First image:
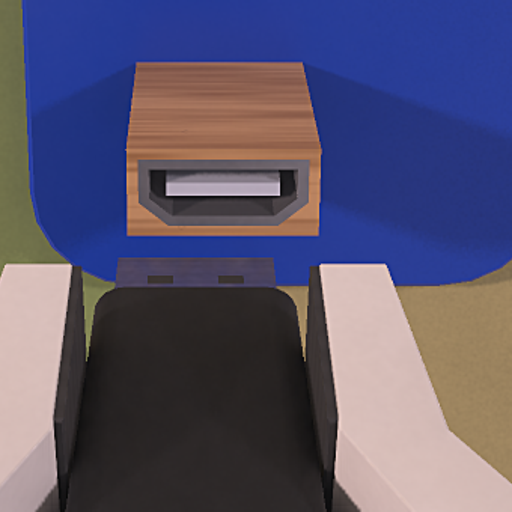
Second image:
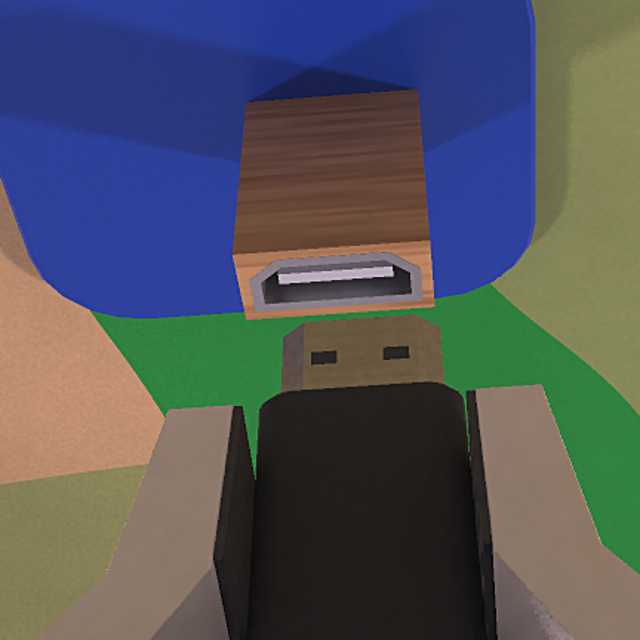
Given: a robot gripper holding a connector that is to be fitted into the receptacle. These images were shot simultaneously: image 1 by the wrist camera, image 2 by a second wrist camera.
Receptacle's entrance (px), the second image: [335, 281]
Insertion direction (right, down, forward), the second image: [-0.02, -0.63, 0.77]
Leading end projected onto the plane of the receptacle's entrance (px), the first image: [195, 226]
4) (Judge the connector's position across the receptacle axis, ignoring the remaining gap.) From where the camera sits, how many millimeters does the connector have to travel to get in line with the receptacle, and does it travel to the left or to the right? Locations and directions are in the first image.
2.8 mm, to the right
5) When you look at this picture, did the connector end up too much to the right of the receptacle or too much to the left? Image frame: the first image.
left
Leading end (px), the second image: [361, 332]
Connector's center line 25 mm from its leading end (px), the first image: [195, 451]
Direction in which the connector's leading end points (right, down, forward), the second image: [-0.02, -0.65, 0.76]
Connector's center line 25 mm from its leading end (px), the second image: [366, 597]
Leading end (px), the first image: [195, 278]
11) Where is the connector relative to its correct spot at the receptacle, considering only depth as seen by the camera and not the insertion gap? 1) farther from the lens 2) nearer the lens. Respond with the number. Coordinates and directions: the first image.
1
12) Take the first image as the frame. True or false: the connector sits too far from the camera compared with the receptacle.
True
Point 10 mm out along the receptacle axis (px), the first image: [225, 243]
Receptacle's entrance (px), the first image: [223, 192]
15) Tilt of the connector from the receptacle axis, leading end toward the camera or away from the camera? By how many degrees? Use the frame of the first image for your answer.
Away, 1.4°
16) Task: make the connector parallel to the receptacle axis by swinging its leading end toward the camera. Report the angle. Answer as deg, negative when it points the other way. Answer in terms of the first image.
1.4
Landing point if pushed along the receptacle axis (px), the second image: [360, 253]
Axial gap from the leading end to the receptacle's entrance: 9.8 mm
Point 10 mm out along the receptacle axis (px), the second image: [335, 362]
